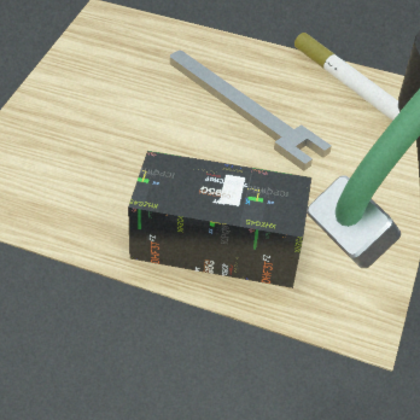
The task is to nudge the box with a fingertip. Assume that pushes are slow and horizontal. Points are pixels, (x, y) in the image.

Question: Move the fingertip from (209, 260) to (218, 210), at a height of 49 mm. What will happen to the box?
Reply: It slides along with almost no turn.
